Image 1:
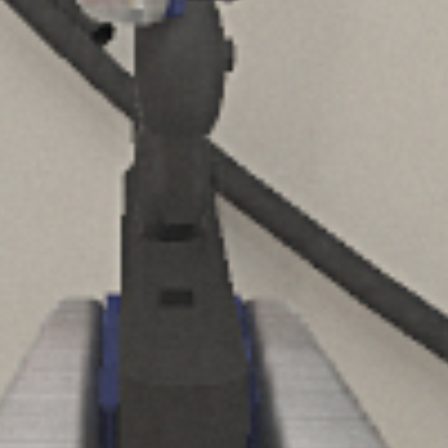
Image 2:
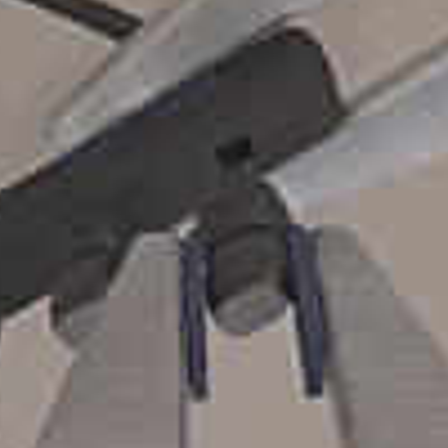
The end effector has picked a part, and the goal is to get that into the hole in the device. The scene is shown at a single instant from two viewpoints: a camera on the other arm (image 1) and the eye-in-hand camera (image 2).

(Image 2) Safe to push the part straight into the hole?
Yes. It's lined up and straight, so guide it straight in.

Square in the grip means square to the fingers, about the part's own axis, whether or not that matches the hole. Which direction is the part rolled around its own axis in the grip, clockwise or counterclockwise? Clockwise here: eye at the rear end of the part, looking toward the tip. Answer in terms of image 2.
Counterclockwise
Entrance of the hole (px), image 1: (177, 297)
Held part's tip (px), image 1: (178, 218)
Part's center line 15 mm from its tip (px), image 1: (178, 68)
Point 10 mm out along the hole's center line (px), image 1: (177, 200)
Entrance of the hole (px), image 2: (235, 152)
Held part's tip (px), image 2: (237, 176)
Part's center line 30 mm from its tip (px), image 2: (248, 287)
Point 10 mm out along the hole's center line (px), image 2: (238, 182)
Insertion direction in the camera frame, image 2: [0.00, -0.30, 0.95]
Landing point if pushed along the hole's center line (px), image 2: (235, 152)
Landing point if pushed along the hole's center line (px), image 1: (178, 297)

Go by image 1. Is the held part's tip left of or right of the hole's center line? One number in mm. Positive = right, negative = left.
0

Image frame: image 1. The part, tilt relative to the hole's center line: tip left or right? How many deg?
0 deg
